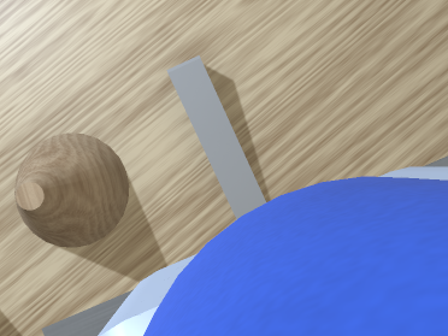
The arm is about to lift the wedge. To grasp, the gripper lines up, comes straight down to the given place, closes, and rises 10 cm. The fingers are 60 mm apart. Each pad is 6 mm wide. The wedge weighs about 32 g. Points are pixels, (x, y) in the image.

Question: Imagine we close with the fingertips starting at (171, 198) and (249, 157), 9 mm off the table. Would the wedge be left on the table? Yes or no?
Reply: Yes
